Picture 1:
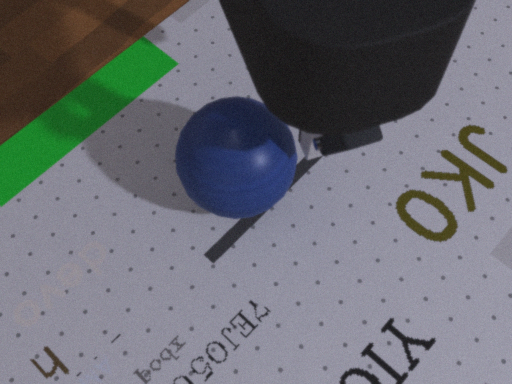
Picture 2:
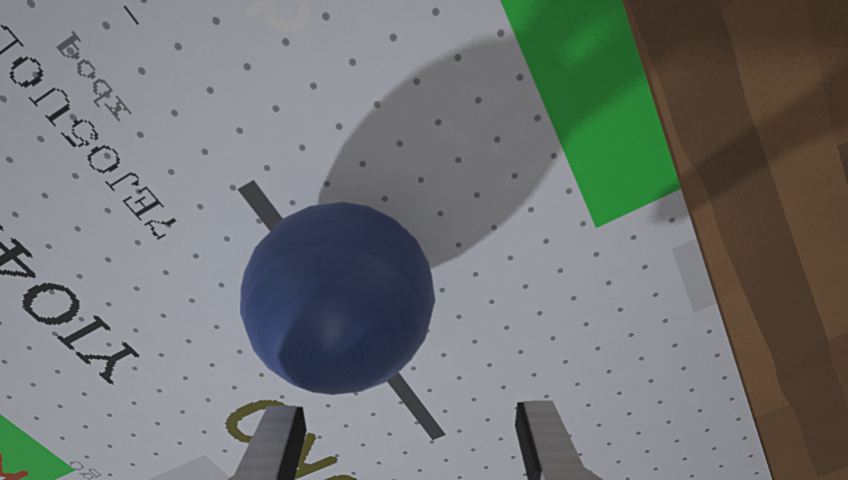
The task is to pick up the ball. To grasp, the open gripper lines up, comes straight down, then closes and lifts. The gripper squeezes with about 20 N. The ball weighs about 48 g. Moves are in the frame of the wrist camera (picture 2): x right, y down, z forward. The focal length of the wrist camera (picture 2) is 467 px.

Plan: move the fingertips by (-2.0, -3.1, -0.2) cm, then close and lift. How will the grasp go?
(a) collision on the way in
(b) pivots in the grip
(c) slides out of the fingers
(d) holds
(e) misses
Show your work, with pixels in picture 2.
Open fingertips: (231, 307) and (446, 303)
Their height above the table: 3.1 cm
Way in: clear.
The fingers overlap it by 2.2 cm from their tips.
Width at the pads: 5.1 cm
Once gripped, the pads press on it about 10° from head-on.
Weight: about 48 g
Center of mass: (340, 296), 0.0 cm horizontally from the middle of where it's gripped
The pads can hold that.
Answer: d

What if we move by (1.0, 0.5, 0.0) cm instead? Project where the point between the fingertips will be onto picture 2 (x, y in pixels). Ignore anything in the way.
(445, 434)

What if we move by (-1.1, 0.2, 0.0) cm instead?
(372, 421)
